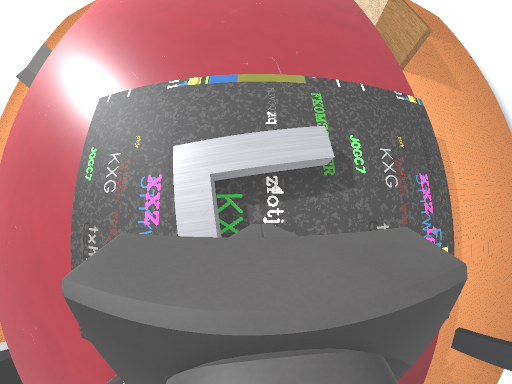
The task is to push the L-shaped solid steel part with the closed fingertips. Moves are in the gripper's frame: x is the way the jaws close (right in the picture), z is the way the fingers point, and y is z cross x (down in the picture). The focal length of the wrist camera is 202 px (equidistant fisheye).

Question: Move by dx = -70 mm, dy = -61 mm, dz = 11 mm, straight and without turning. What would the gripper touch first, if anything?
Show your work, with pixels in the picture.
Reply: Path of the gripper's tip: (261, 232) to (157, 140)
Height above the table: 10 mm to 25 mm
After 30 mm, a finger hits the L-shaped solid steel part at (213, 213).
Answer: The L-shaped solid steel part
